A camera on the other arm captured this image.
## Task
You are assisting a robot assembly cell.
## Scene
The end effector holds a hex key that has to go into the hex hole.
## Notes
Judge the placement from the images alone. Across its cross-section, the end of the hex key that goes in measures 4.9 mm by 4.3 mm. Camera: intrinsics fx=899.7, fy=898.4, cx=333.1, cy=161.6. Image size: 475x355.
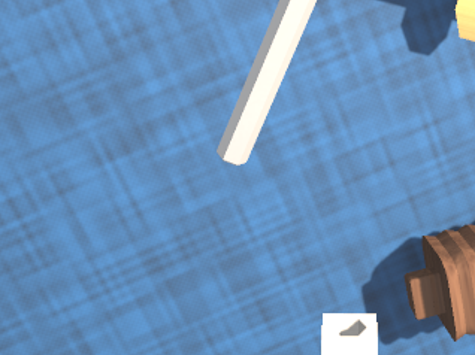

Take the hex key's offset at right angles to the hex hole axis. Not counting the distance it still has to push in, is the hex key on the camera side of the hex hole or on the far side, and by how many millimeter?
On the far side, 9.1 mm.
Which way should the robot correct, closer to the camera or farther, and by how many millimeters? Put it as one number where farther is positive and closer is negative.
-9.1 mm
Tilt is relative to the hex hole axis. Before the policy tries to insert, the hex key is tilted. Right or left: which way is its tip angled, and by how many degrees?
Left, 24 degrees
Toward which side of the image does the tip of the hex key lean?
Left
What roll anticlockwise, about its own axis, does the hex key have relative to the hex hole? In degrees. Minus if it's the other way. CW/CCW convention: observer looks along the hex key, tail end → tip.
3
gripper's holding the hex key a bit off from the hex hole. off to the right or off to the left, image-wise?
to the left
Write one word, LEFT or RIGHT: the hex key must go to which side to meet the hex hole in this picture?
RIGHT
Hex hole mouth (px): (349, 327)
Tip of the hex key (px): (230, 158)
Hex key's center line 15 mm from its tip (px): (267, 73)
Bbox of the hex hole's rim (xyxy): [332, 318, 366, 336]
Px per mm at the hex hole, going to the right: 6.4
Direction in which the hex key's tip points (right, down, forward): [-0.40, 0.84, 0.36]
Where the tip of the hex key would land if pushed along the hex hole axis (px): (238, 300)
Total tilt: 24°
